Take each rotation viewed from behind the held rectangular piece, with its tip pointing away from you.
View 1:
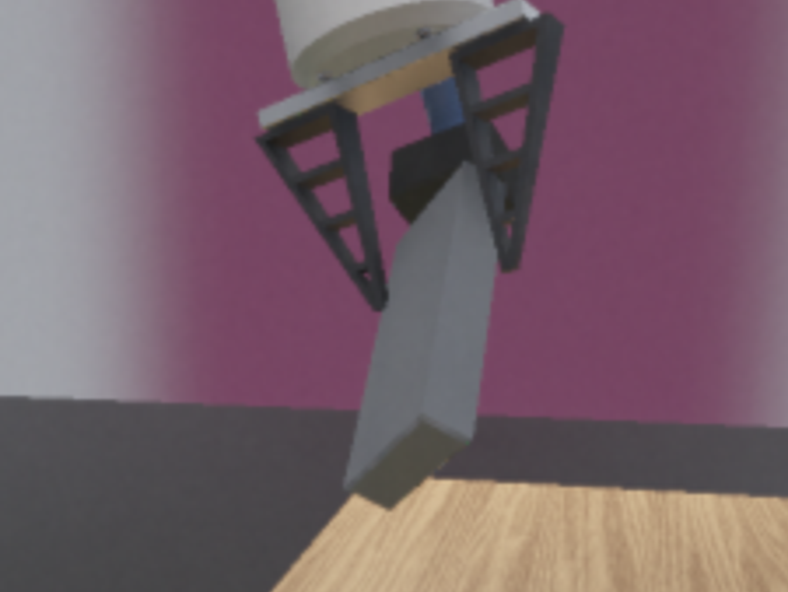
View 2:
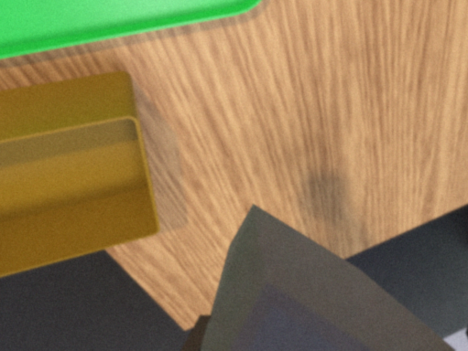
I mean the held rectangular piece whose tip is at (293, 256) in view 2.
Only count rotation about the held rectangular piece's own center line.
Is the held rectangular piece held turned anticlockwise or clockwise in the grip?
clockwise
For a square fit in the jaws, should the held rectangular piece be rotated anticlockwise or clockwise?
anticlockwise
